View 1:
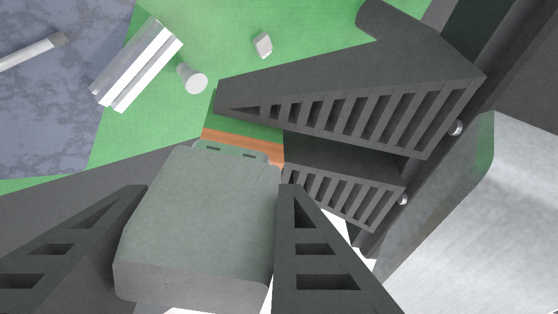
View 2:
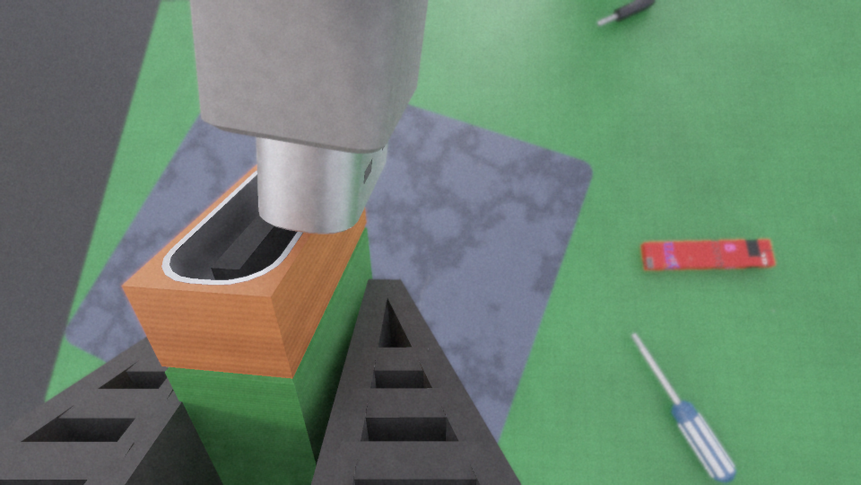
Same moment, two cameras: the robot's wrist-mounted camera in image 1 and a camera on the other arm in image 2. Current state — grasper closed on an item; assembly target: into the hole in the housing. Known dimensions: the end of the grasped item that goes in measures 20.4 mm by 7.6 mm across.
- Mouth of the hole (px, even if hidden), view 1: (238, 169)
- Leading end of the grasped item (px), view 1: (231, 157)
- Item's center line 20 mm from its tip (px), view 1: (215, 210)
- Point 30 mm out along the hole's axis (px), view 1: (226, 273)
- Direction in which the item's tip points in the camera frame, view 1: [0.02, -0.55, 0.84]
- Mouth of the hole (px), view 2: (268, 207)
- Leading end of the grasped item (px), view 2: (333, 183)
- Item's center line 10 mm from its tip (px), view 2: (338, 70)
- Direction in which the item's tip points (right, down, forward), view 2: [-0.15, 0.87, 0.48]
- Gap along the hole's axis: 1.4 mm
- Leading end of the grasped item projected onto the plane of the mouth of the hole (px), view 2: (335, 196)
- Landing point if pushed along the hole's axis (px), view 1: (231, 153)
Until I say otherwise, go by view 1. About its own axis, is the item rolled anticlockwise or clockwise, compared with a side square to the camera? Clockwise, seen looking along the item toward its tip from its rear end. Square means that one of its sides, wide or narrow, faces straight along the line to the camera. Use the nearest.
Anticlockwise
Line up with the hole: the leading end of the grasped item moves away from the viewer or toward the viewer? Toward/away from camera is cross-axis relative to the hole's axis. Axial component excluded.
Away
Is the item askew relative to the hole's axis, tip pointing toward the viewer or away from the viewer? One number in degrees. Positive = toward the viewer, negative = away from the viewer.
-9
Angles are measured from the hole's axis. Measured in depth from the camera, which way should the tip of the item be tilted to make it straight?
Toward the camera
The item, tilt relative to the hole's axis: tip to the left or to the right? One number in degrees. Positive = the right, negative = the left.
5
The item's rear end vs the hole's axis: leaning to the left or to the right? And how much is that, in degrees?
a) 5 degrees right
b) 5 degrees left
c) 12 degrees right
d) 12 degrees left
b
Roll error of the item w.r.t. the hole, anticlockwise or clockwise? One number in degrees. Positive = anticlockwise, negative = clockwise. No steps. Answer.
3
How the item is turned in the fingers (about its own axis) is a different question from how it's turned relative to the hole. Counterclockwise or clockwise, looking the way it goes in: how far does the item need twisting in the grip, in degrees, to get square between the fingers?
counterclockwise, 15 degrees
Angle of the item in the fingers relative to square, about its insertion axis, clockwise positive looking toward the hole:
+15°
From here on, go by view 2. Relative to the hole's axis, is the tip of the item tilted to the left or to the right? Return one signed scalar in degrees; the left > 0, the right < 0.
10
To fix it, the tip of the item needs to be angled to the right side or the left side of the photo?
It needs to be angled to the right side.
